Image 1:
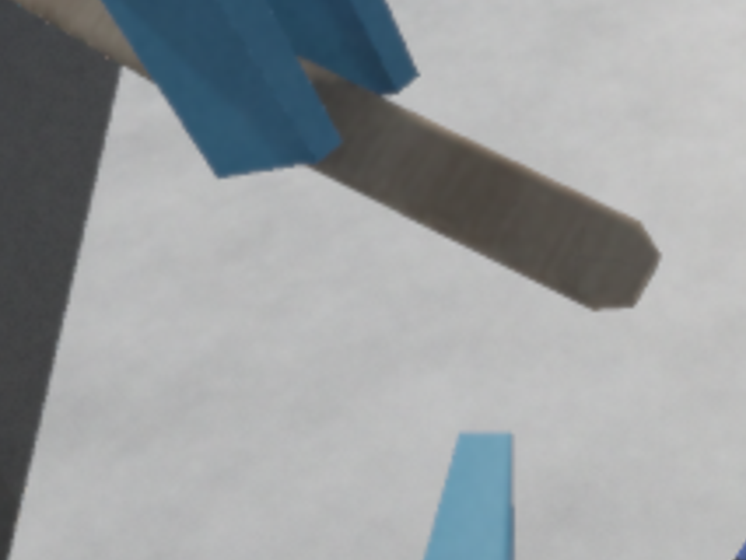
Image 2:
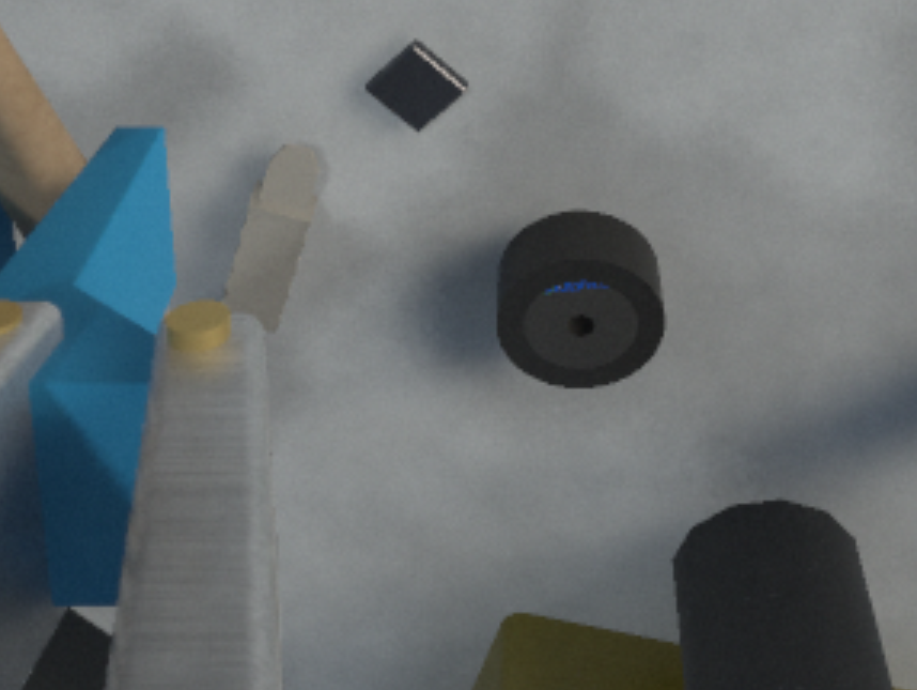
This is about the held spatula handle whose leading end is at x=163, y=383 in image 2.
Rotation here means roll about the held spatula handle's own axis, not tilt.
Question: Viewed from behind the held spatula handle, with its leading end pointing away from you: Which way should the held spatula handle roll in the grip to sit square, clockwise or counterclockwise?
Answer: counterclockwise
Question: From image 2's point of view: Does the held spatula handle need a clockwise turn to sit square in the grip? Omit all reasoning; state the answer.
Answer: no
